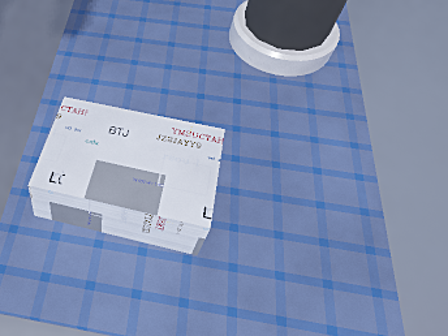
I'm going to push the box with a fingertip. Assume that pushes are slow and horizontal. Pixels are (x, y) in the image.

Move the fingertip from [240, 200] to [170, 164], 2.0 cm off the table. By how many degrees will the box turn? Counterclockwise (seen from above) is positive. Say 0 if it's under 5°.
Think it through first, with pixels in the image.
In the image, it goes mostly left.
The center of mass is at [128, 173].
The push's line passes above the center of mass.
Pushing left, above the center of mass, turns it counterclockwise.
Answer: 14
